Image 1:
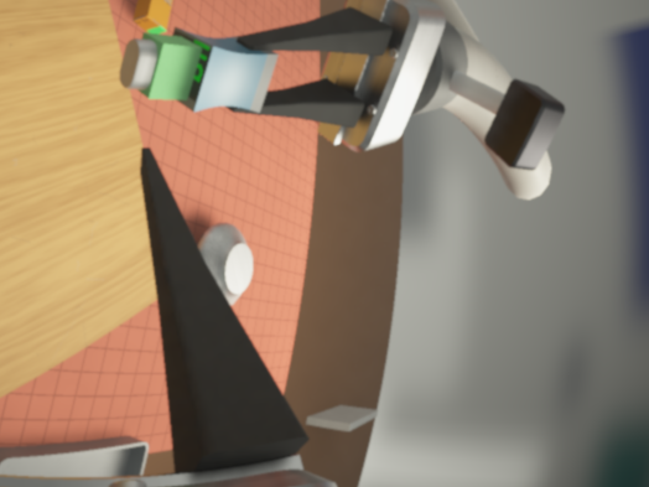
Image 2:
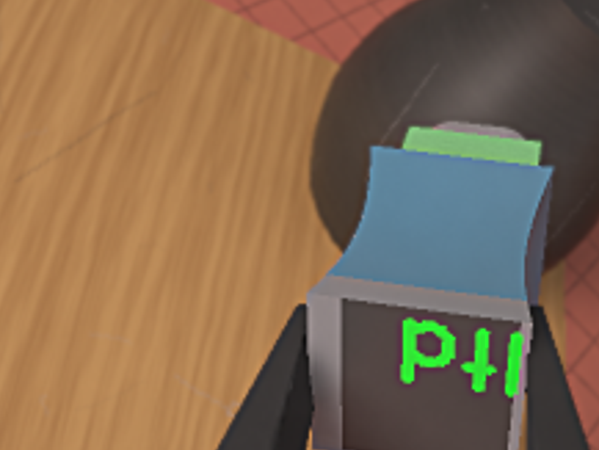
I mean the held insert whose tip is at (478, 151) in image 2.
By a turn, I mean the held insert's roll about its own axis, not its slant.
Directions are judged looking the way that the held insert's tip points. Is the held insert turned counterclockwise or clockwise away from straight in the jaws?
Clockwise

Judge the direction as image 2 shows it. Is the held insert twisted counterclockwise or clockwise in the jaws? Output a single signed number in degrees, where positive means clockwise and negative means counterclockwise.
5

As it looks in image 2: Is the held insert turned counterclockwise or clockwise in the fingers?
Clockwise
